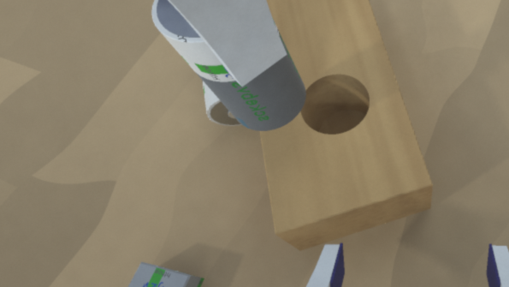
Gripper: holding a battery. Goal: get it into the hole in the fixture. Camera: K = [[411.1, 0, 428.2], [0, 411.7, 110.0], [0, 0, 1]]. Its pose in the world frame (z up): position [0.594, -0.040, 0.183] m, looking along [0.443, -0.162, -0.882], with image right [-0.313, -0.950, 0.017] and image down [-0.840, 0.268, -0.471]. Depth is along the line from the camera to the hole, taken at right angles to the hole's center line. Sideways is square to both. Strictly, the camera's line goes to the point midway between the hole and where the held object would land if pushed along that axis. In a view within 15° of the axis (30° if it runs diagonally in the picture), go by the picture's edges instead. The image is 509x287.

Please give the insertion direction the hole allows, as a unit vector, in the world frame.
[0.00, 0.00, -1.00]
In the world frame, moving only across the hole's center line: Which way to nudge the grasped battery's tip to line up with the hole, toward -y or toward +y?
-y
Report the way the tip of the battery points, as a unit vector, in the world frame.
[0.00, 0.00, -1.00]
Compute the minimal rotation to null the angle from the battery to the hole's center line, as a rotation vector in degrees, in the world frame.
[0, 0, 0]
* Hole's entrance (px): (335, 103)
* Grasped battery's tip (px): (269, 98)
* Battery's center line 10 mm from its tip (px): (260, 84)
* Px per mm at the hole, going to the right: 2.5
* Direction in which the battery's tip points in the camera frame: [-0.02, 0.47, 0.88]
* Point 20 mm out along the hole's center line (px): (325, 76)
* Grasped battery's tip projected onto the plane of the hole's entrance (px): (285, 122)
